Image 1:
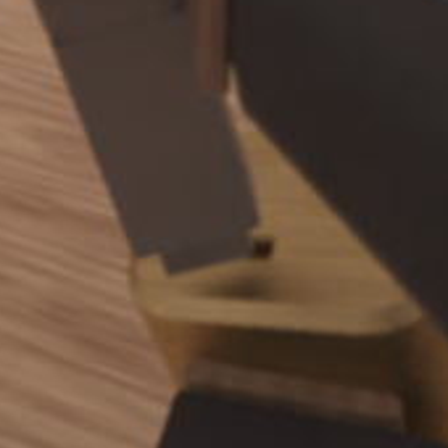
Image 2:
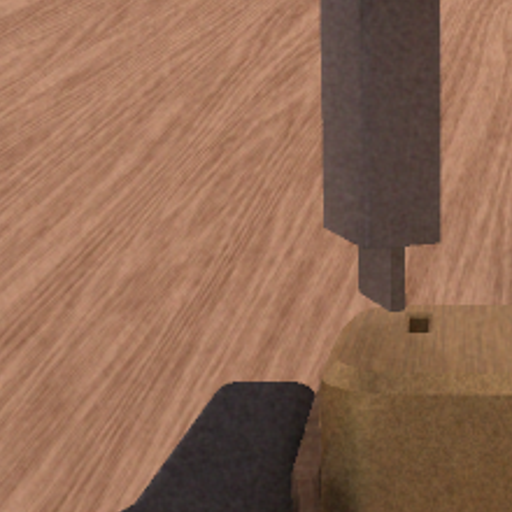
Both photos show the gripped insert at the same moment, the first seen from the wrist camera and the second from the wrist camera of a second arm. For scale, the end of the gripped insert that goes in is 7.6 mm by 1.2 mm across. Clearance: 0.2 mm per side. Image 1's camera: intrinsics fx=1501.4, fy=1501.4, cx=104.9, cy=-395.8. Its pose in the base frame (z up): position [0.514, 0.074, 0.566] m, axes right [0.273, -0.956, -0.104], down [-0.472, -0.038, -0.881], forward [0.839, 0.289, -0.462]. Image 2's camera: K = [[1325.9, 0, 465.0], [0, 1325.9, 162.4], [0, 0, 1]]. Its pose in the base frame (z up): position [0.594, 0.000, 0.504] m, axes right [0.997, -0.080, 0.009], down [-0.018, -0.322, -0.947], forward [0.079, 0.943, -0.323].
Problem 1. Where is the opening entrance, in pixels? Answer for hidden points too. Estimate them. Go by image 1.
[226, 246]

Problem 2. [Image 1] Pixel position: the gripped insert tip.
[210, 260]

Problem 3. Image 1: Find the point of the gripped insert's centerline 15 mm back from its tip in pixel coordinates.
[162, 129]

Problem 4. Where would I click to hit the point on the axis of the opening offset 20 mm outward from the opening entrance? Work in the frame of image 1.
[149, 71]

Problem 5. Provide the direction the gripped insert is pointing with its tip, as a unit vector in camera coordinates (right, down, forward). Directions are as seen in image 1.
[0.28, 0.87, 0.39]

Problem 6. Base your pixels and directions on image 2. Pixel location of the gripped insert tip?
[381, 301]

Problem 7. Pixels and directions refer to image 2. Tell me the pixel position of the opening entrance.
[418, 322]

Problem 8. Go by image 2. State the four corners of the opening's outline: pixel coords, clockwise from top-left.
[409, 313], [429, 313], [427, 331], [405, 331]

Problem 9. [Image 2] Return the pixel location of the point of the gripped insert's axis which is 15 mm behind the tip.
[379, 120]

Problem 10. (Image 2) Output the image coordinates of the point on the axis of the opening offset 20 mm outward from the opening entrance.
[417, 78]

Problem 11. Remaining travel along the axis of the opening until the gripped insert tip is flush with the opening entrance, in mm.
1.7 mm

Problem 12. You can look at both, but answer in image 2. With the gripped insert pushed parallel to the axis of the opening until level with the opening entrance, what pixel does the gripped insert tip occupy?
[381, 322]

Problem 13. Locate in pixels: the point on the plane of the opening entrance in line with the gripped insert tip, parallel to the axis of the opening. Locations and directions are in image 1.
[216, 275]

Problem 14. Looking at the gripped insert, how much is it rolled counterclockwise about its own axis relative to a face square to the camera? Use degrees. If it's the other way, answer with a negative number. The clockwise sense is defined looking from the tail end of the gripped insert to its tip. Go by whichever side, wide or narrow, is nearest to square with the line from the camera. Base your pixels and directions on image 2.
20

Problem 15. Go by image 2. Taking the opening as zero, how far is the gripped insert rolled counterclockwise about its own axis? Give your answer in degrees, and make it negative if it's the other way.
24

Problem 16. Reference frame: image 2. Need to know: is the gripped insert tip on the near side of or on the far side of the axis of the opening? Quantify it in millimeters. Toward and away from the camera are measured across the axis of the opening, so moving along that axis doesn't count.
0.2 mm to the far side

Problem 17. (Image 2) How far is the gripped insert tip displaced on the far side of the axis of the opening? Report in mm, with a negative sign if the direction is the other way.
0.2

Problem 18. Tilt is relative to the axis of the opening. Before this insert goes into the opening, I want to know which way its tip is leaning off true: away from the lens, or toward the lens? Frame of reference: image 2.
Away from the lens

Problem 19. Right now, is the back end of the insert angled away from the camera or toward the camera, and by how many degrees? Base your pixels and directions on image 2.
Toward the camera, 4 degrees
